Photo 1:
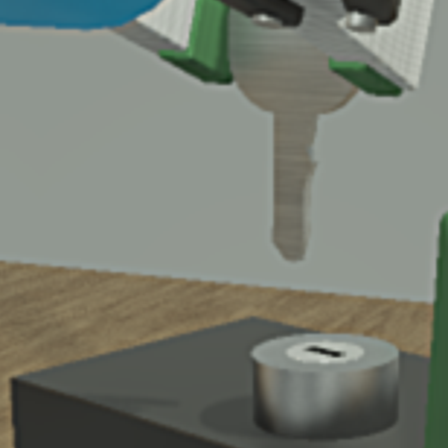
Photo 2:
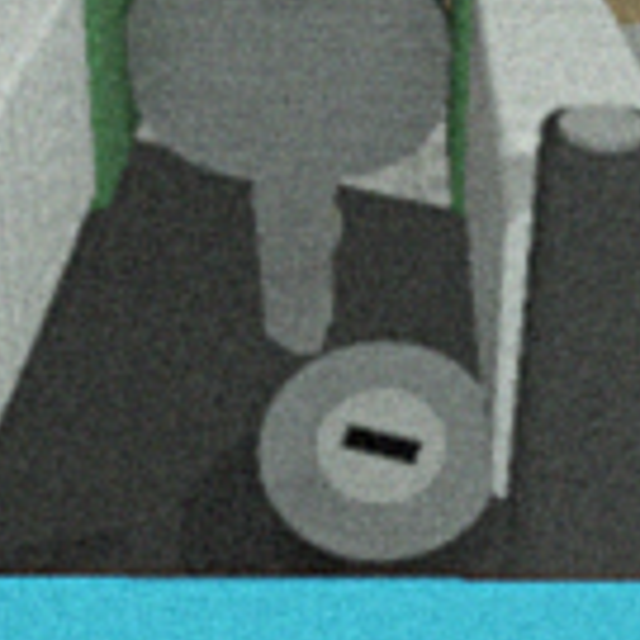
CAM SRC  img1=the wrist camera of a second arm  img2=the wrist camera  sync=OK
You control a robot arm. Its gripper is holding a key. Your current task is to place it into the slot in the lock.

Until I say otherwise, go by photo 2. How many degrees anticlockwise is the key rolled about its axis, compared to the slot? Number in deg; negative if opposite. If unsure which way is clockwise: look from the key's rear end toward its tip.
16.0
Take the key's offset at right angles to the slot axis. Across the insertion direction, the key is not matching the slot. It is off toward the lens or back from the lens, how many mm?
Back from the lens, 2.9 mm.
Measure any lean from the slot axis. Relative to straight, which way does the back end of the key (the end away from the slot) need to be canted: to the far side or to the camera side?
Camera side
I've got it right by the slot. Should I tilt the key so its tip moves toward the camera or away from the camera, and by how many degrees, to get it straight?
Tip away from the camera, 2.3°
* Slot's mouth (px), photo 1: [325, 352]
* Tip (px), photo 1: [294, 260]
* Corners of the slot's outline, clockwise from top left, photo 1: [301, 349], [314, 346], [348, 354], [336, 358]
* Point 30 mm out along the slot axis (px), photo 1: [323, 182]
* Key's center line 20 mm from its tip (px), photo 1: [296, 146]
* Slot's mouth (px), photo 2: [381, 444]
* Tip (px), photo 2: [307, 343]
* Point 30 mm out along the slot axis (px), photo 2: [377, 272]
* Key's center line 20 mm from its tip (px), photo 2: [299, 208]
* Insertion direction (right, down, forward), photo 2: [-0.01, 0.72, 0.69]
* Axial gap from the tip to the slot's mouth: 15.3 mm
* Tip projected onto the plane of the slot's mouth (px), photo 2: [314, 425]
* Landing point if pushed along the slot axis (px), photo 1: [295, 344]
